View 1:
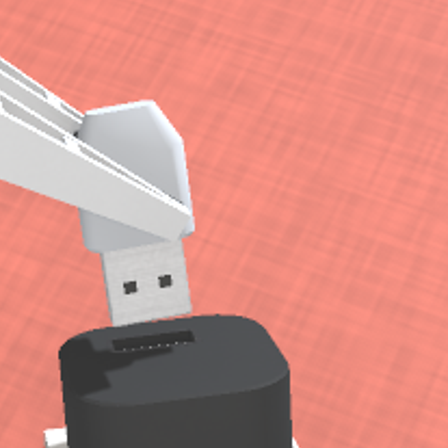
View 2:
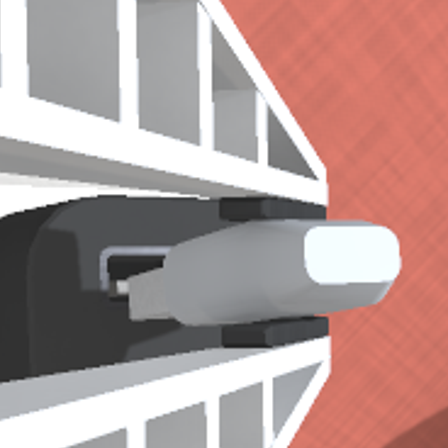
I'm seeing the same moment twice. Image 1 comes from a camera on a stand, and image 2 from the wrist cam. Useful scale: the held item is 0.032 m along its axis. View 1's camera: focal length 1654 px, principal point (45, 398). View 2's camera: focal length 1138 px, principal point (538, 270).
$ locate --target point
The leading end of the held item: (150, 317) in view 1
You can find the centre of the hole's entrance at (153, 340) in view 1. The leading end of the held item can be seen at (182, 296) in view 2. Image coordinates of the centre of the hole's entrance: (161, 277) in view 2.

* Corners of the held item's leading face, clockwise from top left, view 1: (109, 320), (187, 306), (192, 313), (113, 328)
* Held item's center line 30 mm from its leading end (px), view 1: (121, 120)
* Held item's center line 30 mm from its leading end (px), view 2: (341, 257)
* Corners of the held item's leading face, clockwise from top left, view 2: (126, 277), (230, 274), (234, 314), (129, 320)
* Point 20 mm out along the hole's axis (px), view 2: (267, 265)
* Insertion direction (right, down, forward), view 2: [-0.74, 0.06, 0.67]
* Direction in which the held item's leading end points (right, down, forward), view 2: [-0.69, 0.13, 0.71]
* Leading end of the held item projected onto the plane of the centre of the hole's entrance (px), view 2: (159, 298)
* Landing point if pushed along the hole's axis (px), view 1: (153, 346)
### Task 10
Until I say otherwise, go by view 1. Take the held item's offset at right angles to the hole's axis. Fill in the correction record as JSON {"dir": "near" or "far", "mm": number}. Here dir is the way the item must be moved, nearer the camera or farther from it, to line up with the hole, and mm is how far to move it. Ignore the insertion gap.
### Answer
{"dir": "far", "mm": 2.4}
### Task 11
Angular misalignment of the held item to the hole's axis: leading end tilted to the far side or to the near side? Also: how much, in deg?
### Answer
Near side, 4°
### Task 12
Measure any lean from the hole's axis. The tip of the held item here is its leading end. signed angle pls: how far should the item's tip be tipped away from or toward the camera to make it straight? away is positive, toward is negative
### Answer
+4°
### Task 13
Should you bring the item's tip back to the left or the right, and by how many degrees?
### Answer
The left, 4°
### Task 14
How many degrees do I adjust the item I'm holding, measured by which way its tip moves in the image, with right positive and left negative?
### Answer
-4°
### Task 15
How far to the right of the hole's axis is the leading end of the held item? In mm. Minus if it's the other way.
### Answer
-0.1
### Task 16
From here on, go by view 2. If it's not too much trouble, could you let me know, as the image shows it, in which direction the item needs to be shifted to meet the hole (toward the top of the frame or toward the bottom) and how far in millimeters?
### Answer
Toward the top of the frame, 2.3 mm
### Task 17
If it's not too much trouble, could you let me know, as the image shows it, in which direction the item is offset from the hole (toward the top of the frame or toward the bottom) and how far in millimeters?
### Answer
Toward the bottom of the frame, 2.3 mm
